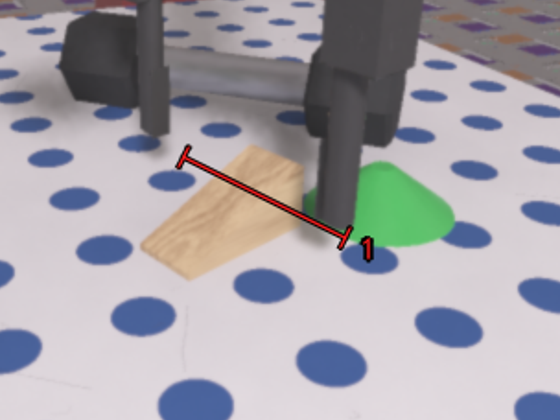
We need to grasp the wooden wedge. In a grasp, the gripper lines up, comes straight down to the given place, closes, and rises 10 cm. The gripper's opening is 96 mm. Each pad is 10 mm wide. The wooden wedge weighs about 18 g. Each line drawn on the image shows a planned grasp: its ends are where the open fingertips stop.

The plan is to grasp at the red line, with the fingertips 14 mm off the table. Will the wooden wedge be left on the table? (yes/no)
no
